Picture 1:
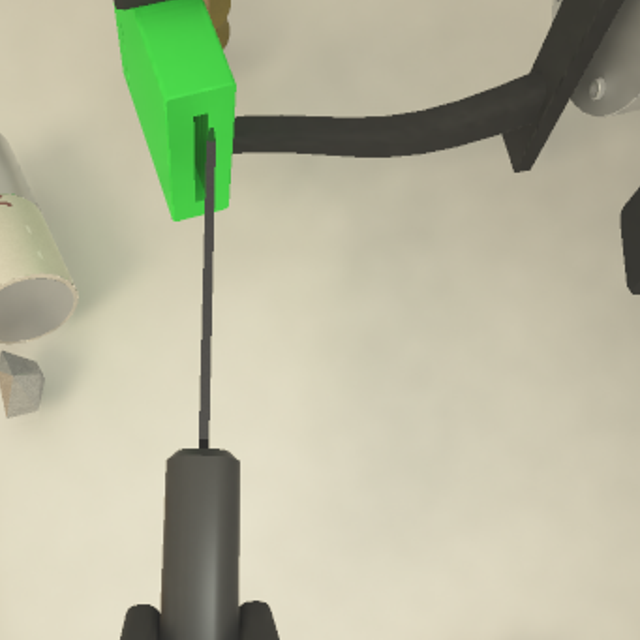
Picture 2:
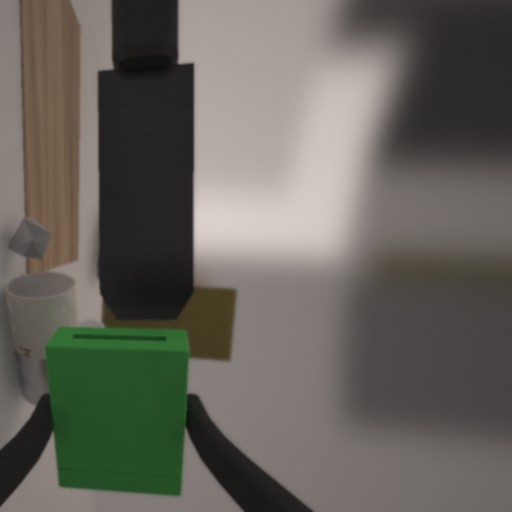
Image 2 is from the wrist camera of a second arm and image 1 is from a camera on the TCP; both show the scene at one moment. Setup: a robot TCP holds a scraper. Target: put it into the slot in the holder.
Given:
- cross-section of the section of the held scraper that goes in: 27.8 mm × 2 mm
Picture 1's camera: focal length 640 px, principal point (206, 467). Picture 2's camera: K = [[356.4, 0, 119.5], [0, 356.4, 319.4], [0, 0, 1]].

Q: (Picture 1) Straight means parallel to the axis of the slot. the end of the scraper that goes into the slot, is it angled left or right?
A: right

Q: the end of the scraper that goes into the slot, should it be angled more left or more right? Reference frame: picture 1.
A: left

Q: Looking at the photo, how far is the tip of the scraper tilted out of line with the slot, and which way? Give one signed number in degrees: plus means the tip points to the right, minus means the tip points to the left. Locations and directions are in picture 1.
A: 18°

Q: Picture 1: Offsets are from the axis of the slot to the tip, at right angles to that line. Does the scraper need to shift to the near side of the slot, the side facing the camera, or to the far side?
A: far

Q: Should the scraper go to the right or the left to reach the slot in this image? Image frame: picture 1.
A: The left
